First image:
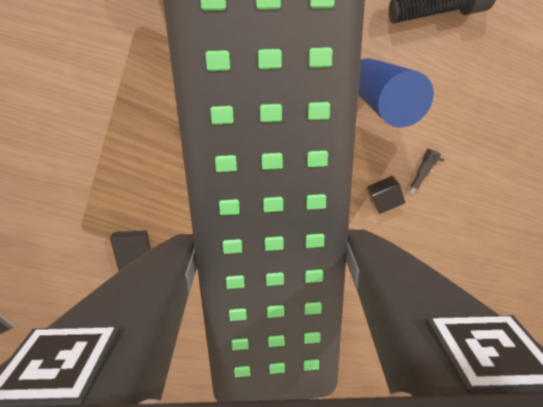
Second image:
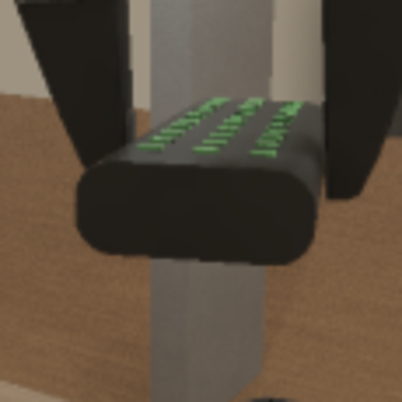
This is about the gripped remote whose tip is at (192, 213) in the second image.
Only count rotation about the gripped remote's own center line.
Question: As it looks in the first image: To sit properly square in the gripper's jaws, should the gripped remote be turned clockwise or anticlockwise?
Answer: Clockwise
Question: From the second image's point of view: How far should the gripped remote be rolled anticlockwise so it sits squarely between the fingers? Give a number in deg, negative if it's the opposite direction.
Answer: 4.6
